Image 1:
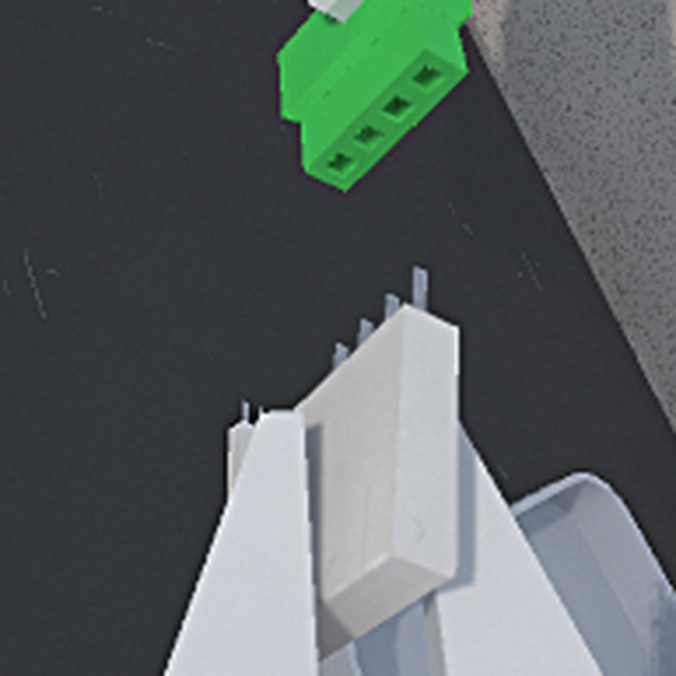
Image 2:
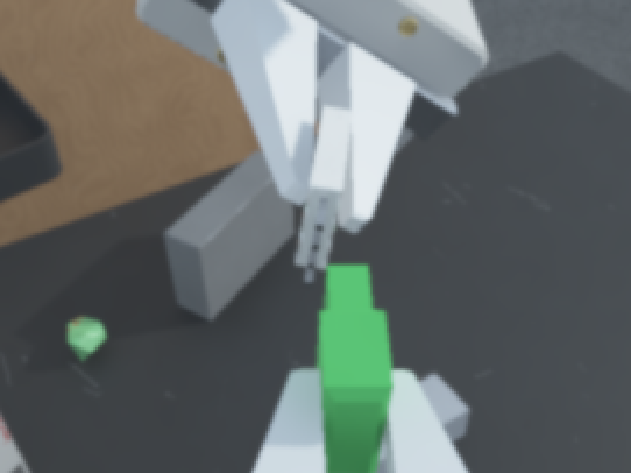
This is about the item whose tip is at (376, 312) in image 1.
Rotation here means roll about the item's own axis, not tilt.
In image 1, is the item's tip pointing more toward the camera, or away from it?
away

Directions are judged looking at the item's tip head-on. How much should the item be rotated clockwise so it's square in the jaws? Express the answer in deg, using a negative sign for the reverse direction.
29
